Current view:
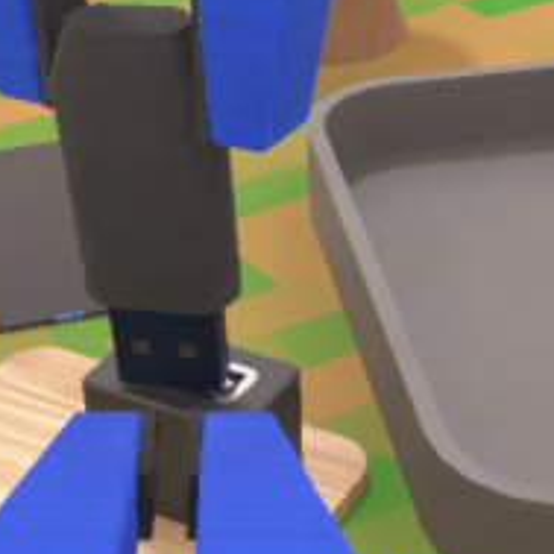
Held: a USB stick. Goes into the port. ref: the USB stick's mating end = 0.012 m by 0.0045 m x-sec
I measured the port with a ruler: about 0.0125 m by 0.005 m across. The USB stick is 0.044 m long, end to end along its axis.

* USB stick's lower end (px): (175, 375)
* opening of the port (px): (190, 372)
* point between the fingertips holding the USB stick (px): (143, 112)
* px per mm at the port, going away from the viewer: 5.0
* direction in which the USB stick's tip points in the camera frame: [0.07, 0.72, 0.69]
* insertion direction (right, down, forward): [0.05, 0.78, 0.62]
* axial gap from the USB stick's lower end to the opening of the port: 1 mm
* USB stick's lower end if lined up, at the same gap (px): (190, 366)
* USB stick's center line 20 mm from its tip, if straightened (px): (161, 219)
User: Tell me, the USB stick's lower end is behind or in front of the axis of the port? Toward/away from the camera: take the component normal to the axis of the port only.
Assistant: in front
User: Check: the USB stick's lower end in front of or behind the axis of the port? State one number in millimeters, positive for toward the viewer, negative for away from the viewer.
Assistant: +1
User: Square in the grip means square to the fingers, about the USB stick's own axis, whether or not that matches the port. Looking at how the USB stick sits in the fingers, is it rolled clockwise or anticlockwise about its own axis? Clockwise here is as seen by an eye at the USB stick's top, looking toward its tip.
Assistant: anticlockwise
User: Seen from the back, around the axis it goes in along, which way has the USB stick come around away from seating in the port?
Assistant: Counterclockwise
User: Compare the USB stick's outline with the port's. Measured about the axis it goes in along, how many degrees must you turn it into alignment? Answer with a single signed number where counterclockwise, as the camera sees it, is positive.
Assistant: -17.9 degrees
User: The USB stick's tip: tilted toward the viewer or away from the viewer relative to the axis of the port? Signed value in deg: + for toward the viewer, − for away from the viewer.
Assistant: -5.4
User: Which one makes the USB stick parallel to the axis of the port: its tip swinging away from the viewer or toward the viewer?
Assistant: toward
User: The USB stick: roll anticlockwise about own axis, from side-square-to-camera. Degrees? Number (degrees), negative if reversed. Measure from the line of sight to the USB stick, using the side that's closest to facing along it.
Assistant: -18.6
